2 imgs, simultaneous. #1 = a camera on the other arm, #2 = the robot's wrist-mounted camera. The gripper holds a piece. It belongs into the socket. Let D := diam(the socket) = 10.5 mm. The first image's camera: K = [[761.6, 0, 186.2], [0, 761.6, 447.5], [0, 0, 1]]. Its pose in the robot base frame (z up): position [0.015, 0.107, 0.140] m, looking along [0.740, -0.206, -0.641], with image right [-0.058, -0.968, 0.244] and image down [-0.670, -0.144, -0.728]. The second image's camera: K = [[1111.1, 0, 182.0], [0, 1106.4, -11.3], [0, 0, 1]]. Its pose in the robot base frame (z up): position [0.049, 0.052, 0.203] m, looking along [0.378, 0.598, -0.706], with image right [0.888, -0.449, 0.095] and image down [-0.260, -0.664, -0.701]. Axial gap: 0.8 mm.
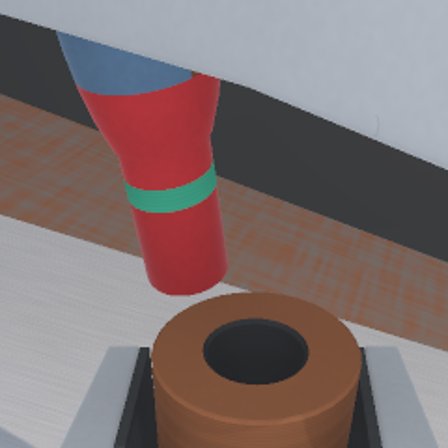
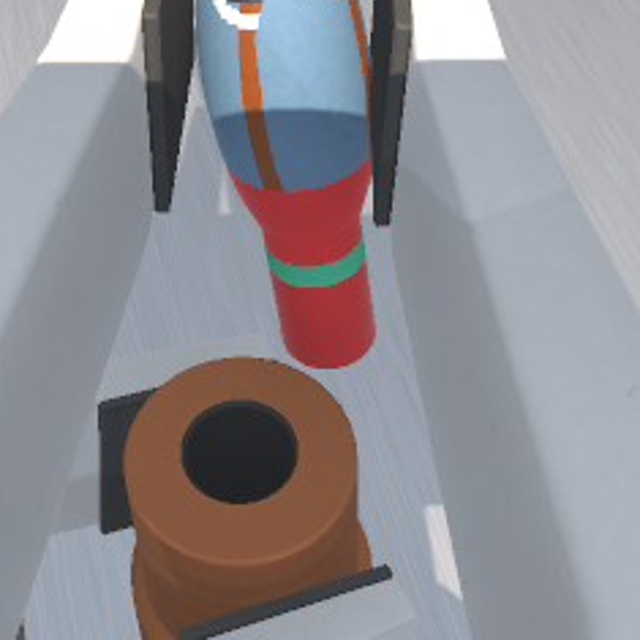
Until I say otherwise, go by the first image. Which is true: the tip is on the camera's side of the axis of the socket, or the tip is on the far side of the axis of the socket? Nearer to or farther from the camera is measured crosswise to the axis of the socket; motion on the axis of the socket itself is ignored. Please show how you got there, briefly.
The first image: tip at (188, 271), socket at (255, 350)
The second image: tip at (329, 335), socket at (239, 449)
Let g be the gap along the axis, d the offset away from the first image's camera, and s the offset to the right in the first image
s ≈ -7.7 mm
In the first image it looks 9.0 mm out along the axis: 0.78 g + 0.62 d + 0.04 s = 9.0
In the second image it looks 10.6 mm across the axis (right is positive): 0.94 d + 0.34 s = 10.6
Solving: g = 0.8 mm, d = 14.1 mm
Answer: far side
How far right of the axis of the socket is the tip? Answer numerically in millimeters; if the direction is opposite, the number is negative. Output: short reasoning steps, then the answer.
Tip at (188, 271), socket at (255, 350)
Gap along the axis ≈ 0.8 mm
Pushed straight in, it lands at (188, 277)
Its miss has a component of 67.1 px left
Scale that way ≈ 8.76 px/mm
Offset = 67.1 / 8.76 = 7.7 mm
Answer: -7.7
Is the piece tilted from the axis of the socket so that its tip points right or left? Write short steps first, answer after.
Tip at (188, 271)
20 mm back along its center line: (156, 107)
If it were straight, that would be at (182, 101)
The difference has a component of 26.2 px left
At about 9.88 px/mm, that's 26.2 / 9.88 = 2.7 mm
Its rear end leans asin(2.7 / 20) = 8° that way, so its tip points right
Answer: right
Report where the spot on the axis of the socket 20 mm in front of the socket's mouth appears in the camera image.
(263, 172)
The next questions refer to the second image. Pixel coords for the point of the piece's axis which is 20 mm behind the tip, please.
(304, 182)
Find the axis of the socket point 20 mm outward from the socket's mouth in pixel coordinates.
(225, 308)
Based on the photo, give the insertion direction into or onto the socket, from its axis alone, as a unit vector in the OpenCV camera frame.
[0.09, 0.84, 0.54]
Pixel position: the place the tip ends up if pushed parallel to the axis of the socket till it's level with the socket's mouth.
(329, 340)
